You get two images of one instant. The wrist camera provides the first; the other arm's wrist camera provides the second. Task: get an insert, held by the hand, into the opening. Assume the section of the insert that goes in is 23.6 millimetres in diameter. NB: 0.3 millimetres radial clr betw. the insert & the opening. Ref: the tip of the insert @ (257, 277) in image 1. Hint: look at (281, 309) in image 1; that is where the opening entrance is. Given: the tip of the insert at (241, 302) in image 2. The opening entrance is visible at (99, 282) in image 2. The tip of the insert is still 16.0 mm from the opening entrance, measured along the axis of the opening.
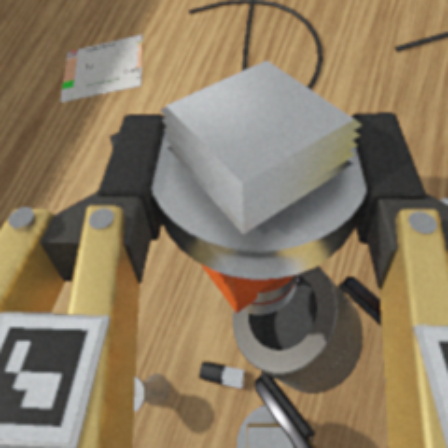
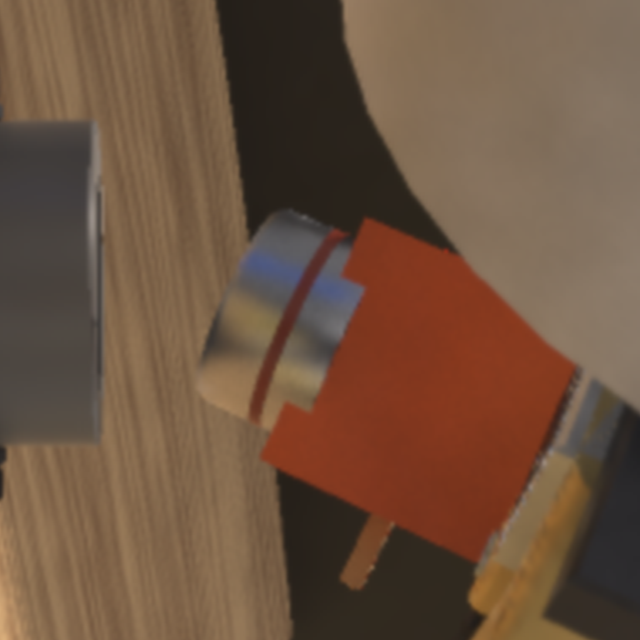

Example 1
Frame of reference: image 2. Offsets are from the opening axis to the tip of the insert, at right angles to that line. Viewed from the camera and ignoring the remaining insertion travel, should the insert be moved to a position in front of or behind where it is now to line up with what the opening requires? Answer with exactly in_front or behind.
in_front

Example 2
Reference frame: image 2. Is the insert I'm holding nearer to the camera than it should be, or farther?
It's farther than it should be.

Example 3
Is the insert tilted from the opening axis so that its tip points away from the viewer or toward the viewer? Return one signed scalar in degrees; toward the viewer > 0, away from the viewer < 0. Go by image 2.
-15

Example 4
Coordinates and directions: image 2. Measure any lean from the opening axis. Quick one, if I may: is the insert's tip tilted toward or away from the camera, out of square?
Away

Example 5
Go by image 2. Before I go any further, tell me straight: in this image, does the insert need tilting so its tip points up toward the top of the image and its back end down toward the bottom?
No

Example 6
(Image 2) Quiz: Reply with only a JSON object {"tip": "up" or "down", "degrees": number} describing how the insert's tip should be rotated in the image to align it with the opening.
{"tip": "down", "degrees": 24}
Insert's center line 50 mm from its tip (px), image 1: (256, 162)
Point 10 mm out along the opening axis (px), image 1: (266, 297)
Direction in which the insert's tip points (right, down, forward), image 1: [0.05, 0.74, 0.67]
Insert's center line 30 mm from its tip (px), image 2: (481, 412)
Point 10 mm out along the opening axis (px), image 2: (189, 281)
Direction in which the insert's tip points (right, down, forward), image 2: [-0.85, -0.40, 0.35]
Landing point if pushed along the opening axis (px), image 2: (100, 303)
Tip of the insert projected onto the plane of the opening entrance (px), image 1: (280, 297)
